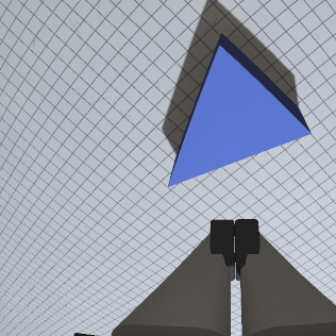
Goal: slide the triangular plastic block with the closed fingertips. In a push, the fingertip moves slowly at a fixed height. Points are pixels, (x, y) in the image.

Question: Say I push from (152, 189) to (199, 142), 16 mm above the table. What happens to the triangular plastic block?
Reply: It slides along with almost no turn.
